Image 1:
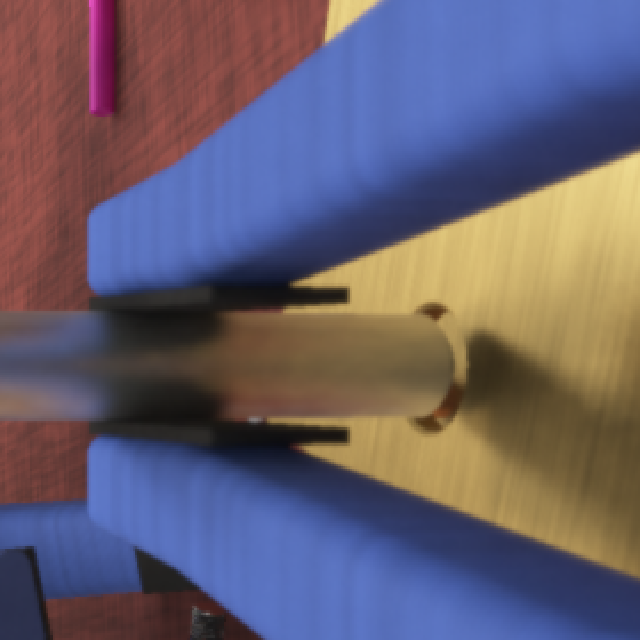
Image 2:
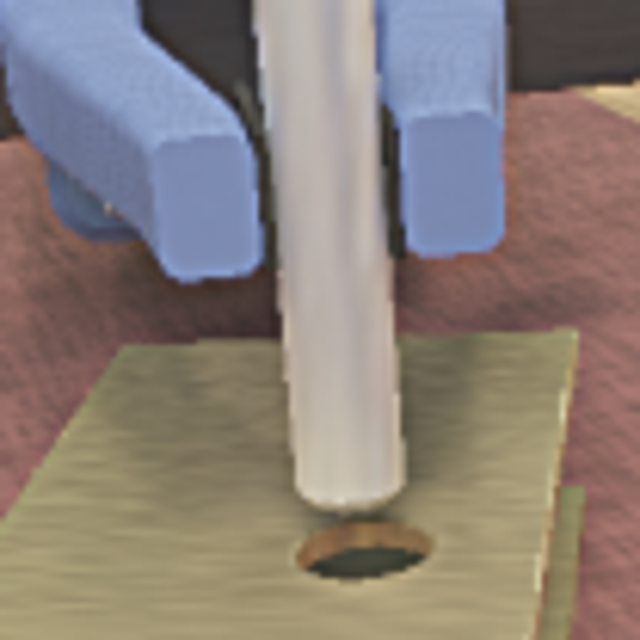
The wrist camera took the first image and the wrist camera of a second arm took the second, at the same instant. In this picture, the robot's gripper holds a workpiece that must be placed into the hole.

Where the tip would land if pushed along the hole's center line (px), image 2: (354, 524)
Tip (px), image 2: (351, 498)
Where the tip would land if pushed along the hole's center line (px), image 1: (457, 366)
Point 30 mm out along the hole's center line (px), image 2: (328, 199)
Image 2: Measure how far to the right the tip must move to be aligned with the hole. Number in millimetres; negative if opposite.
0.6
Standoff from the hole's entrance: 2.4 mm
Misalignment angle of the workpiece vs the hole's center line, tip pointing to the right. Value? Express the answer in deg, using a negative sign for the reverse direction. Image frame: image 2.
-1.4
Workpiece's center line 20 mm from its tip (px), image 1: (229, 365)
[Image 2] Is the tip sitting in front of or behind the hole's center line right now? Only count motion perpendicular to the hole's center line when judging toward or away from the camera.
Behind
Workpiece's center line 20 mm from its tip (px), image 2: (334, 269)
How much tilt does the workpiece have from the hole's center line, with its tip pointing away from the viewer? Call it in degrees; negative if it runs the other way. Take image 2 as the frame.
-3.6
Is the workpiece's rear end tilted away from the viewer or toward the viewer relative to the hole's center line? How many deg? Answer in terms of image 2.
Away, 3.6°
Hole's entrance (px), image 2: (363, 546)
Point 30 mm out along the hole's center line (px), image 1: (120, 359)
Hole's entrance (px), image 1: (429, 368)
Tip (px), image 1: (433, 365)
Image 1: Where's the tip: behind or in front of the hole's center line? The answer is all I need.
In front
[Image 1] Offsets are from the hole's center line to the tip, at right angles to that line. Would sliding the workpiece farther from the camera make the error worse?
No
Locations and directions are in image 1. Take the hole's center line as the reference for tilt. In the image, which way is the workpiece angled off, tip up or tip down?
Tip up
